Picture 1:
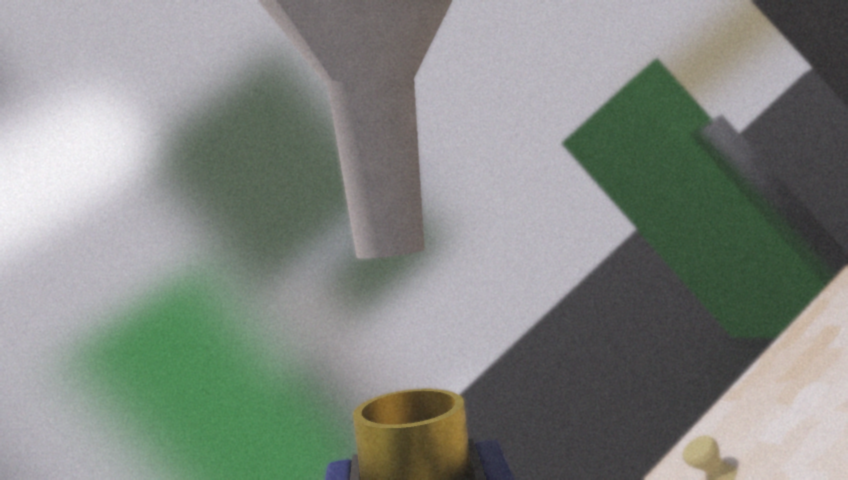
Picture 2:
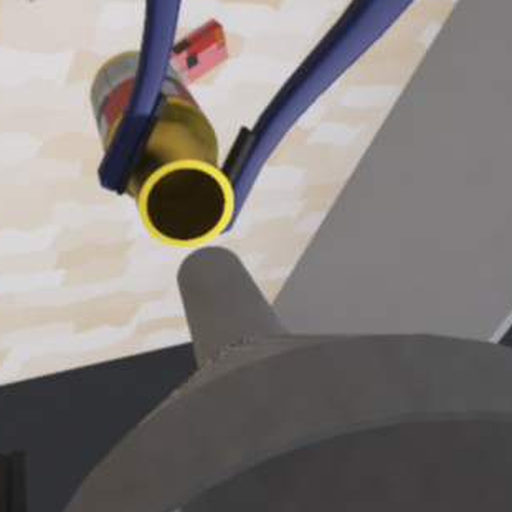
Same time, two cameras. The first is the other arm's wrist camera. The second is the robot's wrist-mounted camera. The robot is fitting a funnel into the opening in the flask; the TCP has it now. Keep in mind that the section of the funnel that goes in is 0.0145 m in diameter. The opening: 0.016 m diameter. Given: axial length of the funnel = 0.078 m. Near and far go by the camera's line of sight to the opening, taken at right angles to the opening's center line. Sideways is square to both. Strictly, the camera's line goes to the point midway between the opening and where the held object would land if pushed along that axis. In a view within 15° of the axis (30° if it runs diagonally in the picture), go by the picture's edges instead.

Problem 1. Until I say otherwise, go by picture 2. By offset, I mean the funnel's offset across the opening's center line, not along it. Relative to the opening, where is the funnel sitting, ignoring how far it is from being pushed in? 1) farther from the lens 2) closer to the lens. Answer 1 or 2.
1

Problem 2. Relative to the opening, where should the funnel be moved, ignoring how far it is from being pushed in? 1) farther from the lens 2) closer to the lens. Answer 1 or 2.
2

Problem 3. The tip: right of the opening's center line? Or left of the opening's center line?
Left

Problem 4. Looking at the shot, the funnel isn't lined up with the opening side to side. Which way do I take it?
Right

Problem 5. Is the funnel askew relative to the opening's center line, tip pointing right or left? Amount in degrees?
0 deg
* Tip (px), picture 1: x=390, y=253
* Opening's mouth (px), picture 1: x=408, y=406
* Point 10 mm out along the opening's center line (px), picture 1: x=401, y=348
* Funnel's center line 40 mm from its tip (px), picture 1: x=363, y=14
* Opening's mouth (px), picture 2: x=185, y=204
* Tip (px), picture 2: x=210, y=276
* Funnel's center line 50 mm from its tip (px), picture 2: x=306, y=495
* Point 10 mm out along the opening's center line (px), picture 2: x=196, y=226
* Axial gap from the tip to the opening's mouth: 26.0 mm
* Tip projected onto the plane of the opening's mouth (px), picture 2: x=182, y=211
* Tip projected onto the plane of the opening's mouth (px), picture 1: x=407, y=403
